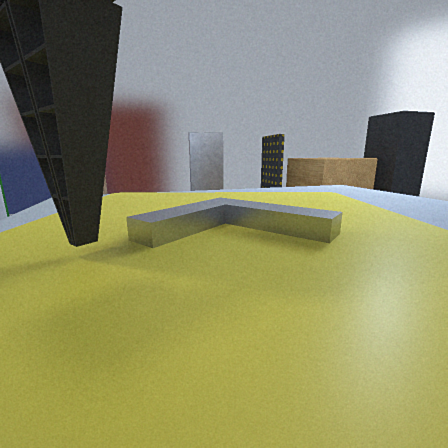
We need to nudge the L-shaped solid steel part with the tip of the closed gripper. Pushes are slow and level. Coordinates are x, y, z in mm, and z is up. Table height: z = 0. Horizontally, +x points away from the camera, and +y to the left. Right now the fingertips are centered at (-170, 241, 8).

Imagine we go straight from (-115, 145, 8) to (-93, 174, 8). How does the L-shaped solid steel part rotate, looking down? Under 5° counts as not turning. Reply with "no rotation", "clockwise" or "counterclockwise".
no rotation
